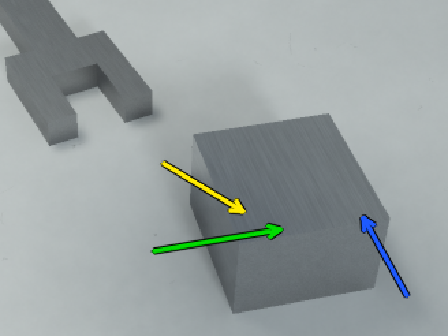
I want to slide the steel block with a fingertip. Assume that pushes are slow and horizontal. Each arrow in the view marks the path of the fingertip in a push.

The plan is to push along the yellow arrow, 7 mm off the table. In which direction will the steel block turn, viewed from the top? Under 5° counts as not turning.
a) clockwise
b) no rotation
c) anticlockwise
c
